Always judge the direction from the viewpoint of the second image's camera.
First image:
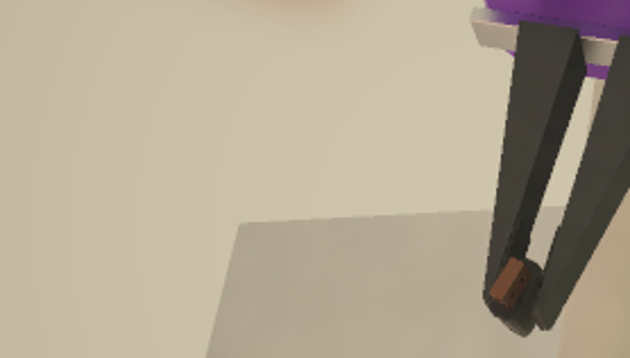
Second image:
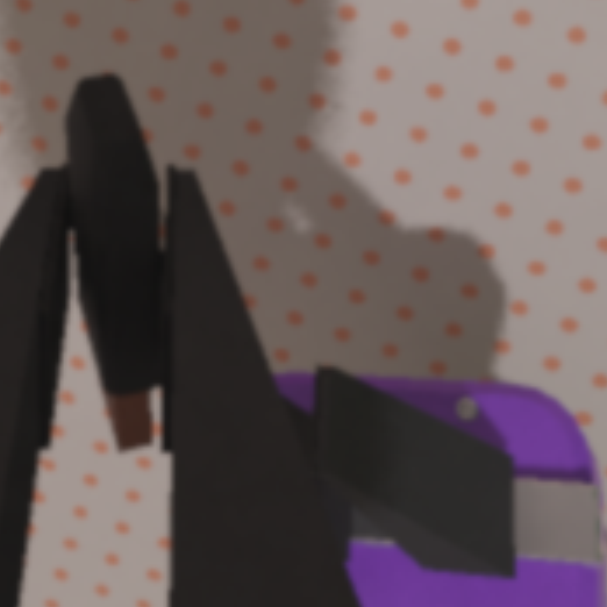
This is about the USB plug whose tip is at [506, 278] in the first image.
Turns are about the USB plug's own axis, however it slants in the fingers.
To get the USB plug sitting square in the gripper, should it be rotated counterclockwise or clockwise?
clockwise
